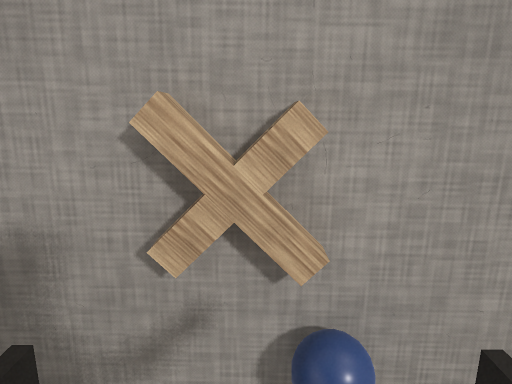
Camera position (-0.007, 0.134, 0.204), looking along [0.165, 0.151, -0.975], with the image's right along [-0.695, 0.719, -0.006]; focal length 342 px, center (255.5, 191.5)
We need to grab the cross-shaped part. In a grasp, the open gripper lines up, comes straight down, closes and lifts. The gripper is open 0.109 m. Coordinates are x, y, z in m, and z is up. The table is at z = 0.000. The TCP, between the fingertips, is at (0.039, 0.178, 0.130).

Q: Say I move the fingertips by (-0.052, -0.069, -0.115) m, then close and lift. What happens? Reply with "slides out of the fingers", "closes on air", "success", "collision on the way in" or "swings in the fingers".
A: closes on air

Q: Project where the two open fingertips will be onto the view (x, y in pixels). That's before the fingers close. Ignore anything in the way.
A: (128, 69) and (336, 70)

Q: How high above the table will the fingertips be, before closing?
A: 0.015 m

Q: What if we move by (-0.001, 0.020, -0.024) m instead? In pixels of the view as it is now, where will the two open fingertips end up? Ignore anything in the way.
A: (136, 348) and (467, 351)
